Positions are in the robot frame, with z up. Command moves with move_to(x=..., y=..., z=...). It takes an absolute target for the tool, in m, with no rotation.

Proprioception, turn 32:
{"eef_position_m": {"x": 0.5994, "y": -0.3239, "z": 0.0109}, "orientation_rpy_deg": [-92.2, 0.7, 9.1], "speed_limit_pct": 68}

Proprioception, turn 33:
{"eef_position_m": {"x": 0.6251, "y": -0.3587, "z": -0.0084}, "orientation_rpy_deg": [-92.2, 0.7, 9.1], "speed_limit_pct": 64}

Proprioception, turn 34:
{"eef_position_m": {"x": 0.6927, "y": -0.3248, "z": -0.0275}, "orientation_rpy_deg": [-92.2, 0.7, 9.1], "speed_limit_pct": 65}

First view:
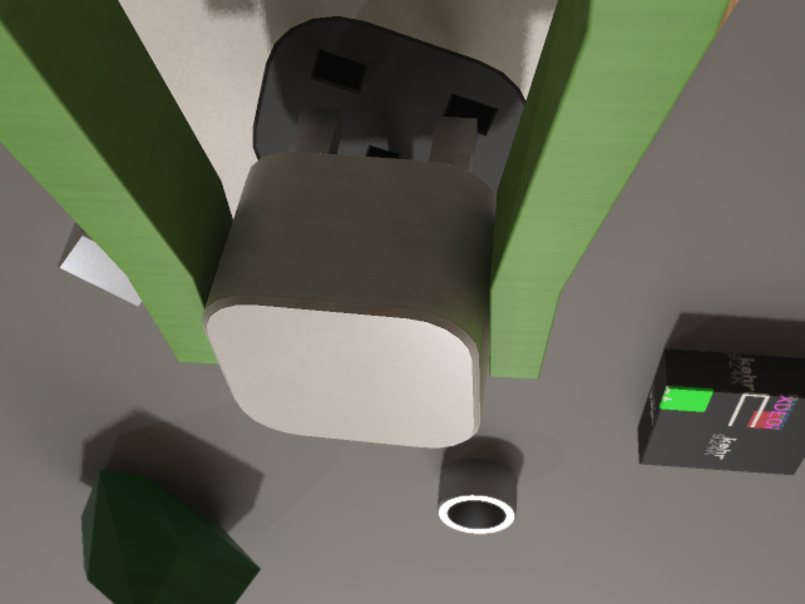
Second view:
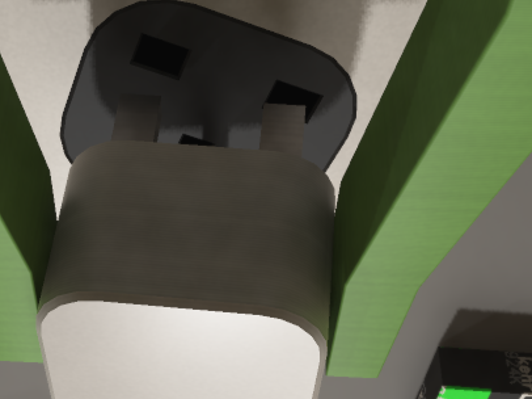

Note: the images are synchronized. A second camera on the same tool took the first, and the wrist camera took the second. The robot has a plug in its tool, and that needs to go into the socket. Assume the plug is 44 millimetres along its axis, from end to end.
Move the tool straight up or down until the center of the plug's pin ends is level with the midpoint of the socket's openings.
move_to(x=0.6927, y=-0.3248, z=-0.0307)
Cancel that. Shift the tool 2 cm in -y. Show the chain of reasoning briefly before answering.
Now at {"x": 0.6927, "y": -0.3248, "z": -0.0275}
Move by {"x": 0.0000, "y": -0.0200, "z": 0.0000}
x: 0.6927 + 0.0000 = 0.6927
y: -0.3248 - 0.0200 = -0.3448
z: -0.0275 + 0.0000 = -0.0275
So: move_to(x=0.6927, y=-0.3448, z=-0.0275)
